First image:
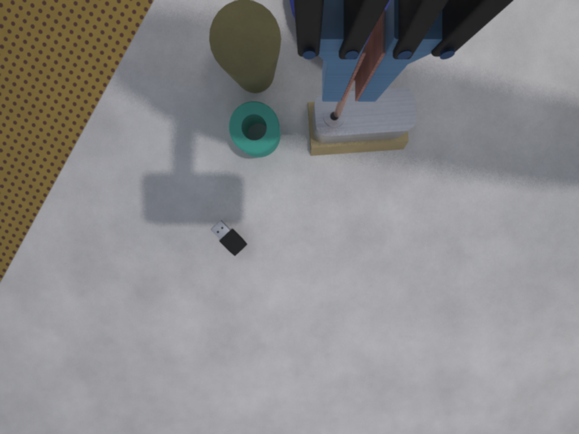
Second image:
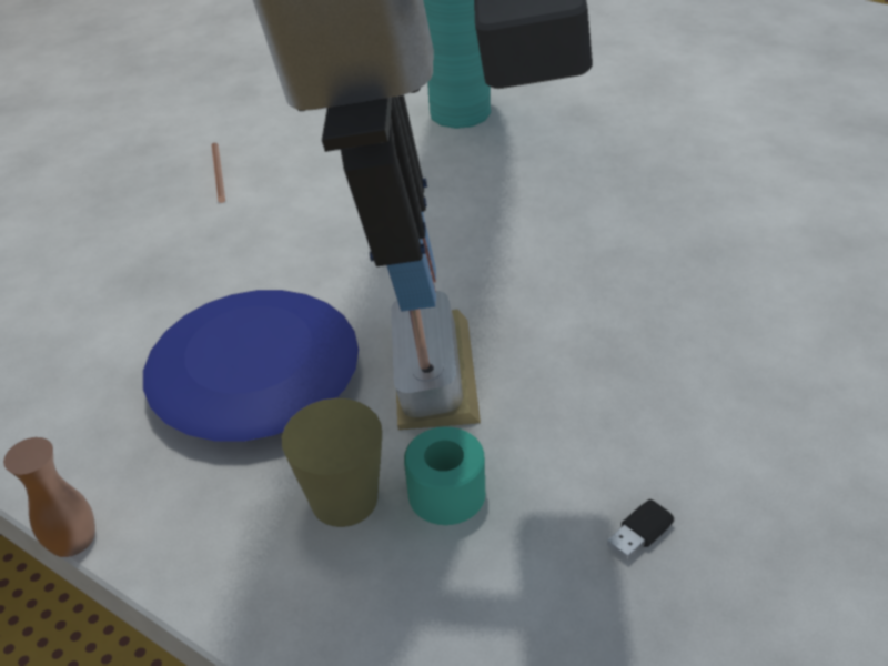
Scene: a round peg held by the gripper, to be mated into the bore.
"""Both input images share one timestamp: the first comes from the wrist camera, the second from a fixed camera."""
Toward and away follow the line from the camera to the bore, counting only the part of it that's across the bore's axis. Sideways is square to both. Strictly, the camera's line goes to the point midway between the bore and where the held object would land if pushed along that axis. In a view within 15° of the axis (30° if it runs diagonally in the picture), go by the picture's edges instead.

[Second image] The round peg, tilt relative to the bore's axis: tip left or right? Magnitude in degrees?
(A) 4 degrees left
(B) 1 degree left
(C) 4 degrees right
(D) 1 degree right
A
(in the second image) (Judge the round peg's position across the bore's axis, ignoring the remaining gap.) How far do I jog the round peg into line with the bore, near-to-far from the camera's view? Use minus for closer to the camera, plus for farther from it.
-2.6 mm
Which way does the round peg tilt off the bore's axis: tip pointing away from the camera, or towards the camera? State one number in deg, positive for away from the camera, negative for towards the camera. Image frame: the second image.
5
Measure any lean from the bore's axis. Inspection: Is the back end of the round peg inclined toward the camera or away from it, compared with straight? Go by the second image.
The back end is inclined 5° toward the camera.
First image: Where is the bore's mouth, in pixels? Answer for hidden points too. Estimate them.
(334, 116)
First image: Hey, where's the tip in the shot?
(337, 113)
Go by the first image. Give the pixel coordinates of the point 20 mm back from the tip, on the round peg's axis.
(341, 103)
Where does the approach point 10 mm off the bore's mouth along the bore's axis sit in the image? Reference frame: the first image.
(337, 110)
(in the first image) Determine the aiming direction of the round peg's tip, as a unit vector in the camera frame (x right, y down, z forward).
[0.07, -0.08, 0.99]
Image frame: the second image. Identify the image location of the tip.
(424, 365)
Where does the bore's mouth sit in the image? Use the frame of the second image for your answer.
(427, 368)
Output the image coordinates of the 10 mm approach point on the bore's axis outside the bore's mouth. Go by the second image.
(424, 354)
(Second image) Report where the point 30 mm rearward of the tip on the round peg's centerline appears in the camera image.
(417, 325)
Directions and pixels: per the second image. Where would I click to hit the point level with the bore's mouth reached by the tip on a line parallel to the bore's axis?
(424, 365)
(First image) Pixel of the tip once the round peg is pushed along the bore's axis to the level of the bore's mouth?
(337, 113)
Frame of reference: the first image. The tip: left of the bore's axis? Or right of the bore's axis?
Right
